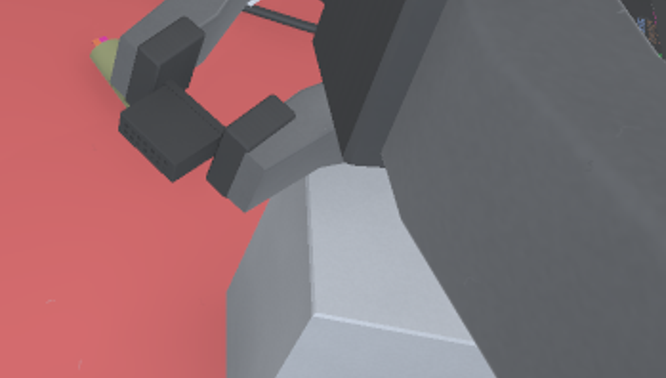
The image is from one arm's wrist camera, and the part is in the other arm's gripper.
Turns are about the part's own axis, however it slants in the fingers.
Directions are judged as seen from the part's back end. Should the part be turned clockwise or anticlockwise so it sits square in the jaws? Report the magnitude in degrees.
Anticlockwise, 6°
